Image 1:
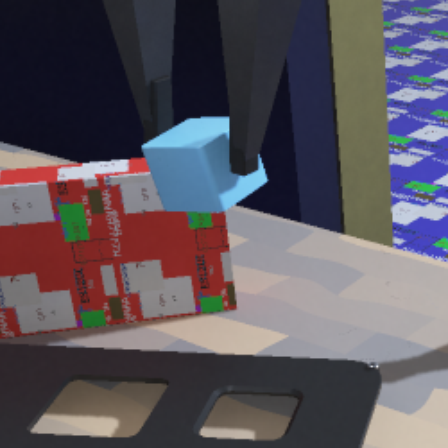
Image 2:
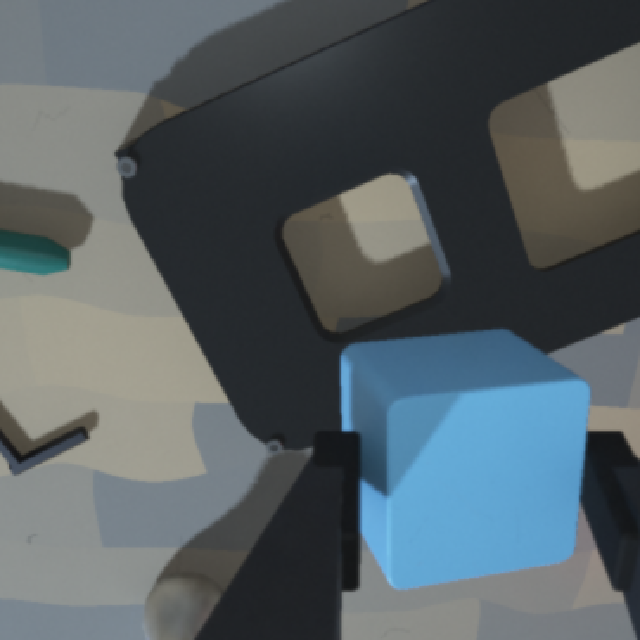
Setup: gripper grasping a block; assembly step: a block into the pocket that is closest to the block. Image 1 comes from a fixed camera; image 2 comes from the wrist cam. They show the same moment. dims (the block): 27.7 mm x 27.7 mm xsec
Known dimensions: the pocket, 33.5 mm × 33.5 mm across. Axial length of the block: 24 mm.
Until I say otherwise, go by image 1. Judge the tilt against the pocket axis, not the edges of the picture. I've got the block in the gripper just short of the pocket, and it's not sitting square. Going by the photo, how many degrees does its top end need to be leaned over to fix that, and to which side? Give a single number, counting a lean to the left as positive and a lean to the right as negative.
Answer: -11°
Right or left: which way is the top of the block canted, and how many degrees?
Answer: Left, 11 degrees
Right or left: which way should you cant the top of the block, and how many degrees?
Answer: Right, 11 degrees
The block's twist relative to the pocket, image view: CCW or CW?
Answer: CW
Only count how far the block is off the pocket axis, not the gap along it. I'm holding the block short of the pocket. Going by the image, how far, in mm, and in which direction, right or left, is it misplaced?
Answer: 1.8 mm, left
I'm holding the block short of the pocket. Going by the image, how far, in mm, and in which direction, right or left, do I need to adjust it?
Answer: 1.8 mm, right
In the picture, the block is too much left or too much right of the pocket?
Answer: Too much left
